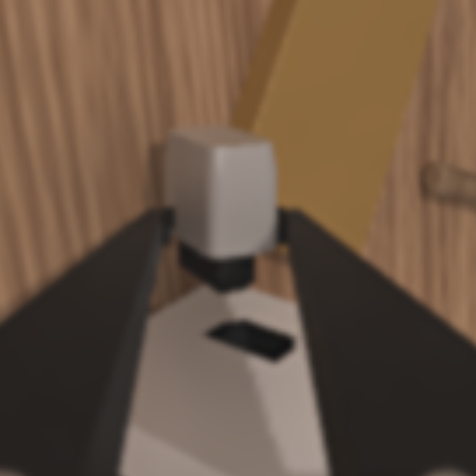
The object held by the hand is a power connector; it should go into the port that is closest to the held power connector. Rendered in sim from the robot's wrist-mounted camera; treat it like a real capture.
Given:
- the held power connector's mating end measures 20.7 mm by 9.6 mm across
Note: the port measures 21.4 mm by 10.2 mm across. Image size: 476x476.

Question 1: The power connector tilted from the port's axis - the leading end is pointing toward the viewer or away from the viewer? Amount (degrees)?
toward, 7.4°

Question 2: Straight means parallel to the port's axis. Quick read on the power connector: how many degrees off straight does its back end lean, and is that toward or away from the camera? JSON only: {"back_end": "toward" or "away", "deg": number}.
{"back_end": "away", "deg": 7.4}

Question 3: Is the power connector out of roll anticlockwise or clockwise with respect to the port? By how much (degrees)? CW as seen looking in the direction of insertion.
clockwise, 19.5°

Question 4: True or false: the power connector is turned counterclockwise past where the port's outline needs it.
False

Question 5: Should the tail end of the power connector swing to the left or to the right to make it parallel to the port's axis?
left

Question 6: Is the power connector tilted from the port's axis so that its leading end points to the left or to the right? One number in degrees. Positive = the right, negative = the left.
-7.9

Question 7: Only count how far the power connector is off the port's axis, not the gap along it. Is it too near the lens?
No

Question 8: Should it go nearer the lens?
Yes

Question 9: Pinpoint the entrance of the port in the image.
[253, 338]

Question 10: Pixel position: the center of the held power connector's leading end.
[218, 276]

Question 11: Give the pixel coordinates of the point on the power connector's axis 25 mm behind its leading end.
[218, 159]

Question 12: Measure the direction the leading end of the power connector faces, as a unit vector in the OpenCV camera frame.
[0.00, 0.98, 0.19]

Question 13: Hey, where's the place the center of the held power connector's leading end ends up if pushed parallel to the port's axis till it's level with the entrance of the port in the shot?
[226, 330]

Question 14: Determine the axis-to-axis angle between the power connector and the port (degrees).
10.8°
